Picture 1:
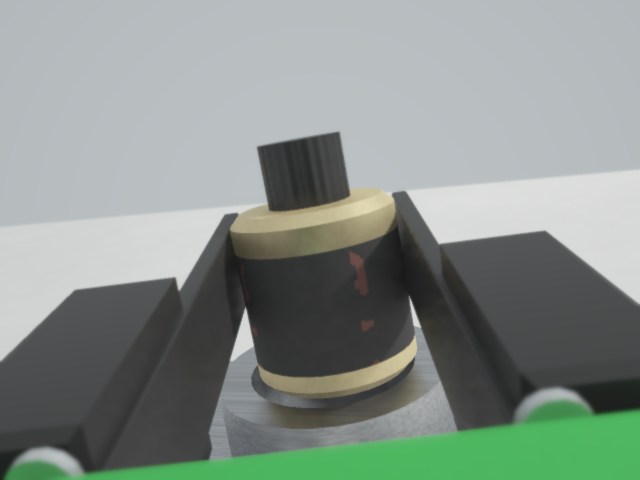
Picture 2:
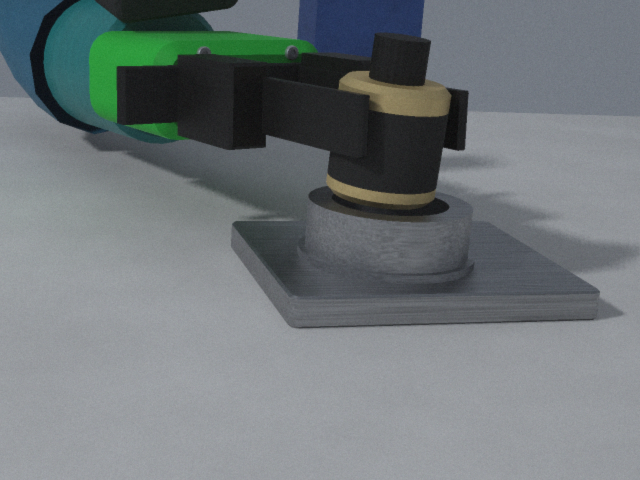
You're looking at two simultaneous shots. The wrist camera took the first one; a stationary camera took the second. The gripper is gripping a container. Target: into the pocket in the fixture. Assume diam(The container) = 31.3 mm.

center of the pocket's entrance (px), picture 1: (332, 364)
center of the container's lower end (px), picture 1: (339, 366)
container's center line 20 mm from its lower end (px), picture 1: (322, 269)
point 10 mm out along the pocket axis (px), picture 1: (325, 319)
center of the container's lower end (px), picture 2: (379, 195)
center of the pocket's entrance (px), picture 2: (390, 201)
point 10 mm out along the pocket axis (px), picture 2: (393, 167)
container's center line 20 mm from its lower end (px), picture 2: (389, 127)
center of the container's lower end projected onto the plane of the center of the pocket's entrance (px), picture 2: (379, 199)
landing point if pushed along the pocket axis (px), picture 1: (340, 371)

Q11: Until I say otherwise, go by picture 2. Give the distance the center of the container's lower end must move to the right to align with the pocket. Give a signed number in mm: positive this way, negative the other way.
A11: 3

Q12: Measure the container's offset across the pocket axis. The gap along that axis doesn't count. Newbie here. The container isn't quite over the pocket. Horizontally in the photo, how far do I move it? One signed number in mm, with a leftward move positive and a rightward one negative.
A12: -3 mm

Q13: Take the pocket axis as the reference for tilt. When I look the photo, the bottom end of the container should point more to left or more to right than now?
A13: right

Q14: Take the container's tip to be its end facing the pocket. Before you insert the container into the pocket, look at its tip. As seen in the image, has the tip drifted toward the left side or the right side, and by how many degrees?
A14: The left side, 3 degrees

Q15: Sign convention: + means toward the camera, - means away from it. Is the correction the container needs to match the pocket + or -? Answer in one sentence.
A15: The correction is +.

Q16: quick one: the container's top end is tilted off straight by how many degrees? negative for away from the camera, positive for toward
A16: +2°

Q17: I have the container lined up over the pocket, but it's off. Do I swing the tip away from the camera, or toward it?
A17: Toward the camera.

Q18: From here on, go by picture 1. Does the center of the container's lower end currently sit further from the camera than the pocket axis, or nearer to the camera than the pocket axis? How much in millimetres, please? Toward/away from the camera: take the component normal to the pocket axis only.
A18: nearer, 3 mm
